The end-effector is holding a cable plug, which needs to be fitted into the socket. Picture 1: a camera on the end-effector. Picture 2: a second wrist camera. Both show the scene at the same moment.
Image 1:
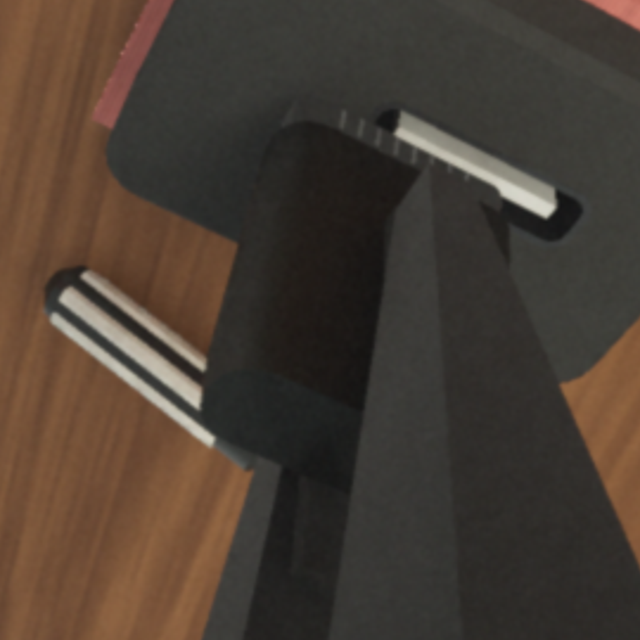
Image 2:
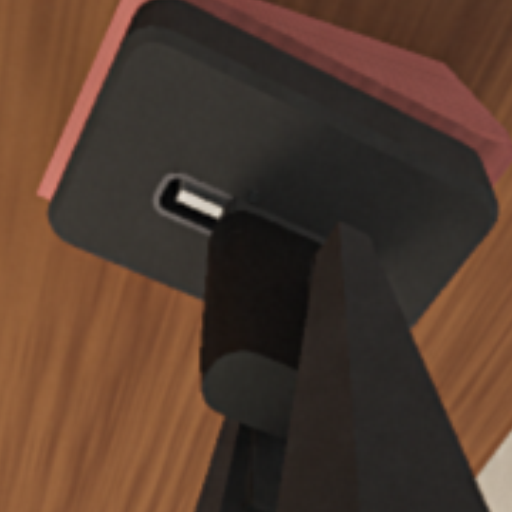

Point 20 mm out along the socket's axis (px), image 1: (474, 279)
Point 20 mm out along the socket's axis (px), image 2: (230, 290)
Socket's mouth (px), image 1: (474, 177)
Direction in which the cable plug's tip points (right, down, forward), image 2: [-0.01, -0.51, 0.86]

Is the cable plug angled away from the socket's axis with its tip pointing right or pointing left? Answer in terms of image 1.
Right

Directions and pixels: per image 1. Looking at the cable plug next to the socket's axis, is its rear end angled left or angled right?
Left

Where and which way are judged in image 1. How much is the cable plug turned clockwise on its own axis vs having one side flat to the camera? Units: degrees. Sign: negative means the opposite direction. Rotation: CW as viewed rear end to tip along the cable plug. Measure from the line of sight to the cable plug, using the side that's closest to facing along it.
23

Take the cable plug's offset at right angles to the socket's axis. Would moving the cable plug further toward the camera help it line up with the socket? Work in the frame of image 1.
No

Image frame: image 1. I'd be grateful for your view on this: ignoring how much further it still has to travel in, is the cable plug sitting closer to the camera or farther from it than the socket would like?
closer

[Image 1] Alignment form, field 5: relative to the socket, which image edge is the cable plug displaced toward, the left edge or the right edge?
Left edge

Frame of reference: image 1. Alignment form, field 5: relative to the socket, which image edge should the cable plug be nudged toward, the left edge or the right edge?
Right edge
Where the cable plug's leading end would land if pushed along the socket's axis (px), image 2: (292, 237)
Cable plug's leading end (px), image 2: (292, 241)
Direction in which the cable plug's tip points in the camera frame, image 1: [0.14, -0.63, 0.76]
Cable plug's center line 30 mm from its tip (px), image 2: (301, 341)
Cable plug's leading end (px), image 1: (393, 158)
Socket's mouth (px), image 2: (236, 223)
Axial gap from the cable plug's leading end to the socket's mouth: 1.2 mm

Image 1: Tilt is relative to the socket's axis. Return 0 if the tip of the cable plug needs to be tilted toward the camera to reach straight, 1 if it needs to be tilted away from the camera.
1

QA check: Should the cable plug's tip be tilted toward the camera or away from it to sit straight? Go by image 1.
The tip should be tilted 4° away from the camera.
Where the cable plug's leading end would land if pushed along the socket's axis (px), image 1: (393, 152)
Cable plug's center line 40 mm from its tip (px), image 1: (356, 406)
